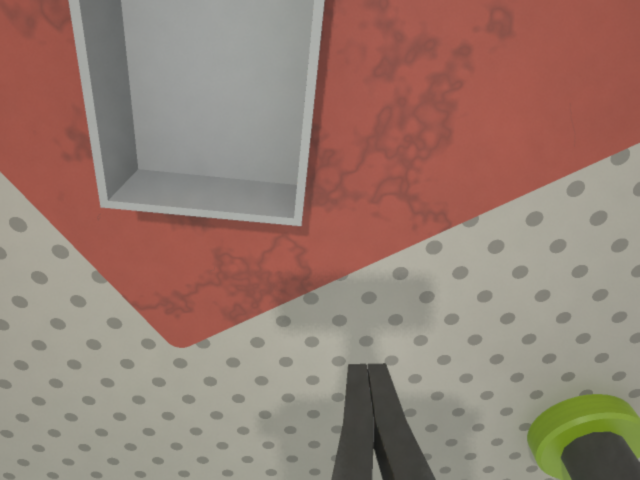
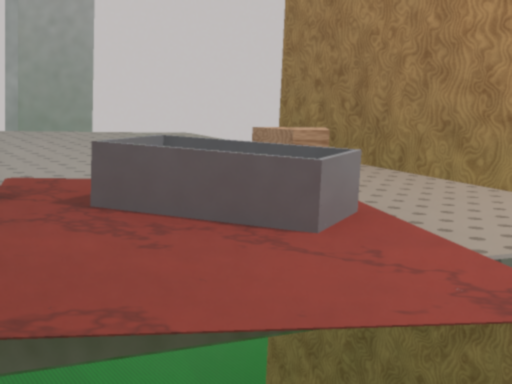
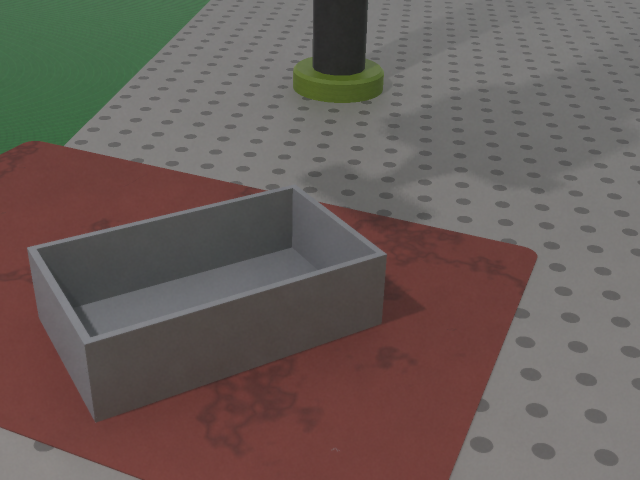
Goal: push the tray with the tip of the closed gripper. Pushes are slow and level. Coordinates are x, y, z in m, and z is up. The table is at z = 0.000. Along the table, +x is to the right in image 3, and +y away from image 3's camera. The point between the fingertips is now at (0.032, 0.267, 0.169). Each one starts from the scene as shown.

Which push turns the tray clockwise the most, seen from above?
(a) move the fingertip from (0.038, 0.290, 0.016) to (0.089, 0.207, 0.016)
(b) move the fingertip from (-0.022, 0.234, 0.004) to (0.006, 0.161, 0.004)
(a)

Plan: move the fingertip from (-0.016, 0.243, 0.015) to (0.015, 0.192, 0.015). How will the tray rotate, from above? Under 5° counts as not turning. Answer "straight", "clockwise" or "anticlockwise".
straight

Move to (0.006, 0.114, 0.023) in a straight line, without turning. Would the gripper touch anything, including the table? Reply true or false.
true

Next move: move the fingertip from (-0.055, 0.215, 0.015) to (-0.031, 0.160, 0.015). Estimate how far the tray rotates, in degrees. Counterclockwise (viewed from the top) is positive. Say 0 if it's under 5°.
26

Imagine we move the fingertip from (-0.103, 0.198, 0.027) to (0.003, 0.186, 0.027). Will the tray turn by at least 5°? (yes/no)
yes

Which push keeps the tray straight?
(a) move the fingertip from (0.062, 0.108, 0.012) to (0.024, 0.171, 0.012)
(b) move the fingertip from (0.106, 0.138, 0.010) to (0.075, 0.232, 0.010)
(a)

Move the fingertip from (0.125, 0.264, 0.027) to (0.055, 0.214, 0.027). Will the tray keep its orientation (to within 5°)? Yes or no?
Yes

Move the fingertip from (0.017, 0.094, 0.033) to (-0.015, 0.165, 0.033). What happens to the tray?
It slides, and turns clockwise by about 25° (seen from above).

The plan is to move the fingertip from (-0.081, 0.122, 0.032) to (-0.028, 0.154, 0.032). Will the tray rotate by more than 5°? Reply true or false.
false

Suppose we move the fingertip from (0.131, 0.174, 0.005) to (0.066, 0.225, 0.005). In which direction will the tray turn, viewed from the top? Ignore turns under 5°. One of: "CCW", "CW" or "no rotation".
CCW
